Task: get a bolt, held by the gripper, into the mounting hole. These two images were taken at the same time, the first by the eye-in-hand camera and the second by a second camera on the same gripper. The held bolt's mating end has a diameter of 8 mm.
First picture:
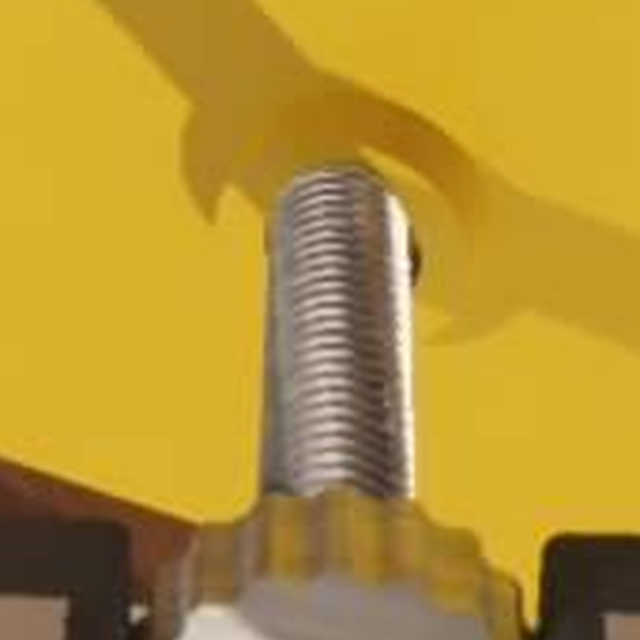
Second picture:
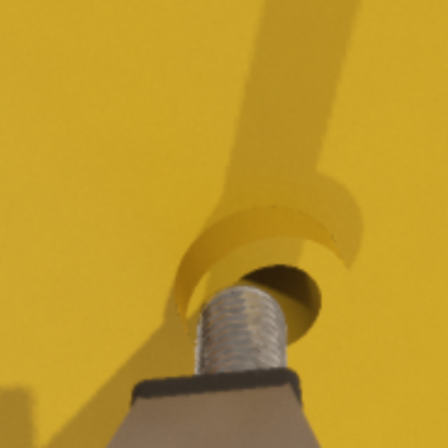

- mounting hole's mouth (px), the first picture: (341, 249)
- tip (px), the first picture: (337, 222)
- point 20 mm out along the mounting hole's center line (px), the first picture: (253, 467)
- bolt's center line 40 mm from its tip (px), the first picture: (334, 565)
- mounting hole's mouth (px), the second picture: (270, 309)
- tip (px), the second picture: (241, 323)
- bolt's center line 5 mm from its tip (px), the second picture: (241, 347)
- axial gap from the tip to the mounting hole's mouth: 1.3 mm
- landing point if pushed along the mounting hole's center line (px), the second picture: (238, 315)
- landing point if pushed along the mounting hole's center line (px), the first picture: (343, 209)

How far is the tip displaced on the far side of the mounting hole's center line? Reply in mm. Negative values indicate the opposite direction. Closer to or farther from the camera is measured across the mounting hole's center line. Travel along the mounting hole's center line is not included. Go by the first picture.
-2.8

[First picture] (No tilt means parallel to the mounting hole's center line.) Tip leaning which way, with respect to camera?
Away from the camera.

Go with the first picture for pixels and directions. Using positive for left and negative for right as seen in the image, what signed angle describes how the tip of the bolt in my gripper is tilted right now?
9°

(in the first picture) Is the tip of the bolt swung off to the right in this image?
No.

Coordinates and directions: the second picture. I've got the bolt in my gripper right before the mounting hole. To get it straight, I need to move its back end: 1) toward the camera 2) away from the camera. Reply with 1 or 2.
2

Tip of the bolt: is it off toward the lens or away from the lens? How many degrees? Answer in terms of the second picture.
Away from the lens, 16°

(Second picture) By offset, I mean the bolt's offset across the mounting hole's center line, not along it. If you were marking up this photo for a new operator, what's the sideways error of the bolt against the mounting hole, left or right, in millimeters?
Left, 2.8 mm

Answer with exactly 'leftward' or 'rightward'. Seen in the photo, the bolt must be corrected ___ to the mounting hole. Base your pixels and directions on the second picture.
rightward
